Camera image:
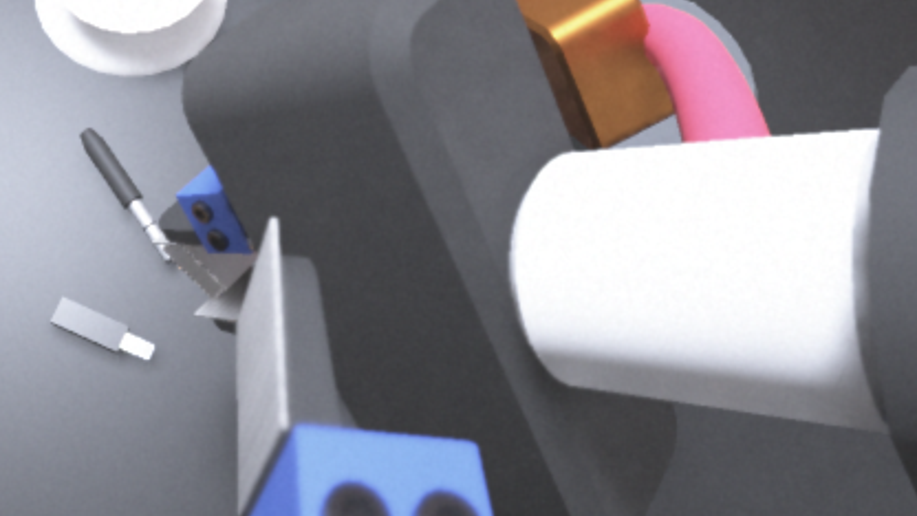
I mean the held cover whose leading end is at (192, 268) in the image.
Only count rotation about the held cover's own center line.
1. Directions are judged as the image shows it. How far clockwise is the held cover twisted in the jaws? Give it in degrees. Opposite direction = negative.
-30
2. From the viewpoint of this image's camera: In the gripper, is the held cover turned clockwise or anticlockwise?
Anticlockwise
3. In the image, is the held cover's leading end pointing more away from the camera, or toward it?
Toward
